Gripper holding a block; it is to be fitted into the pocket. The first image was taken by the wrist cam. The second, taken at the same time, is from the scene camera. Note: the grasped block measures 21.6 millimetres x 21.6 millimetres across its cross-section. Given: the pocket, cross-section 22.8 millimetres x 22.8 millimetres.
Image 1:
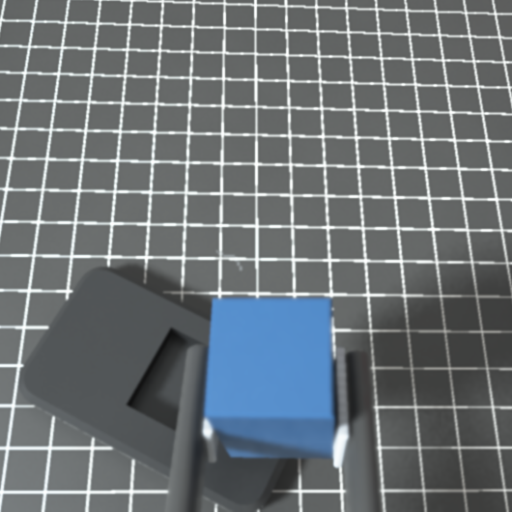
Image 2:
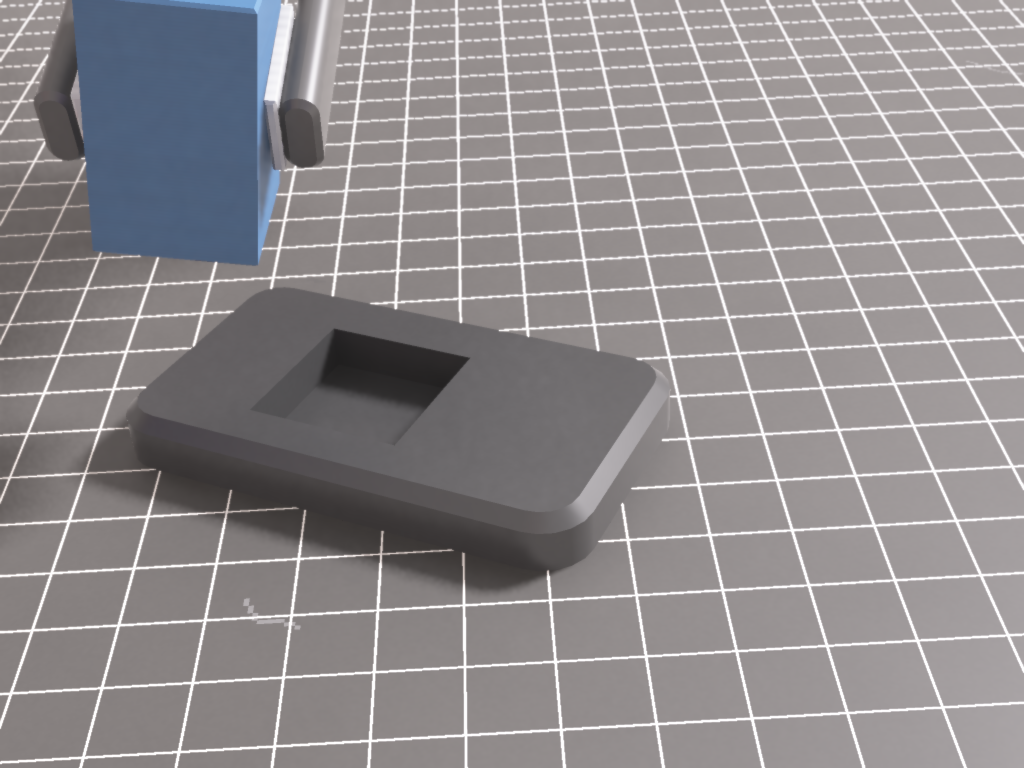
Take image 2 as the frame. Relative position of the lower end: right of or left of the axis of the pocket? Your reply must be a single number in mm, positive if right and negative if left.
-19.9
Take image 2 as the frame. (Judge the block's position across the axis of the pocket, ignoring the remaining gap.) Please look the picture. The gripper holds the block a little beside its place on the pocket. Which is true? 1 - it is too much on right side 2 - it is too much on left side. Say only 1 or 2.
2
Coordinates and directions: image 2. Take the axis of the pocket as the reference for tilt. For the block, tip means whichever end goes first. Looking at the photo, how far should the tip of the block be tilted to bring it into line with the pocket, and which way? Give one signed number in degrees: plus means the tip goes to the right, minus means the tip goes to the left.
7°
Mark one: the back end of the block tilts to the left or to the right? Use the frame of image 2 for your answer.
right
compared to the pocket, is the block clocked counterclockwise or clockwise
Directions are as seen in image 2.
counterclockwise
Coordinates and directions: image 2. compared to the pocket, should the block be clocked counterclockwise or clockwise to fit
clockwise
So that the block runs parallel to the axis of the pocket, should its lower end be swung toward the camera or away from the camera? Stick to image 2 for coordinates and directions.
Toward
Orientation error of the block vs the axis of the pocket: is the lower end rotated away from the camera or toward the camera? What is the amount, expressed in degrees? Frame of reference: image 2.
Away, 5 degrees
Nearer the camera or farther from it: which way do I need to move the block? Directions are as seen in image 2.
Nearer the camera.
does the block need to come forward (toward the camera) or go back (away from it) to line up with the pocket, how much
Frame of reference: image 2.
forward, 13.3 mm
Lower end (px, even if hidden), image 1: [282, 407]
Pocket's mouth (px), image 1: [188, 385]
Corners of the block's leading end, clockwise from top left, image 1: [238, 362], [329, 362], [330, 456], [233, 455]
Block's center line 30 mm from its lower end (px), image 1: [272, 365]
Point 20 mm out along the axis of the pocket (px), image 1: [184, 366]
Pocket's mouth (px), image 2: [362, 383]
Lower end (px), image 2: [190, 218]
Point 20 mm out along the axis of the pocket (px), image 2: [347, 258]
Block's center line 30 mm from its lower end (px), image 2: [183, 13]
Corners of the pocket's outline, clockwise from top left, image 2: [249, 409], [333, 328], [470, 357], [394, 445]
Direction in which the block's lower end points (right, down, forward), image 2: [-0.10, 0.79, 0.61]
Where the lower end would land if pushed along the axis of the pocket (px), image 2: [215, 354]
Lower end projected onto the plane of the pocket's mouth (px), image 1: [274, 424]
